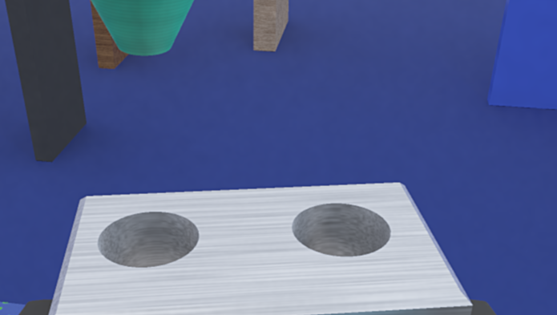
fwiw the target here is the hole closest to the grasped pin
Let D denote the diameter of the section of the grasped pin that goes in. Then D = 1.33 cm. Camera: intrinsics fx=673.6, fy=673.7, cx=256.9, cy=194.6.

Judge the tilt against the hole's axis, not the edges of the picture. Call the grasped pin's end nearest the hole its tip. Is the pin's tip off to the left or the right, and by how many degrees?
The left, 2.4°
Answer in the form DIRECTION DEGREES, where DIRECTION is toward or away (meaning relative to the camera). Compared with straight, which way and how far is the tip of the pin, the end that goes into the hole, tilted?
away 2.9
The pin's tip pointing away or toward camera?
away
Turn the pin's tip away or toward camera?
toward
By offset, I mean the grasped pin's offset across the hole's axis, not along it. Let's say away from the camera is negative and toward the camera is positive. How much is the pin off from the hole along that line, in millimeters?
+3 mm
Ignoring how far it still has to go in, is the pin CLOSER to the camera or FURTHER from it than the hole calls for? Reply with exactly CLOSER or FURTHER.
CLOSER
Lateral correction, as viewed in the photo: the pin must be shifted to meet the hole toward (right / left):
Left
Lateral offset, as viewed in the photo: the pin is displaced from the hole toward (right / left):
Right
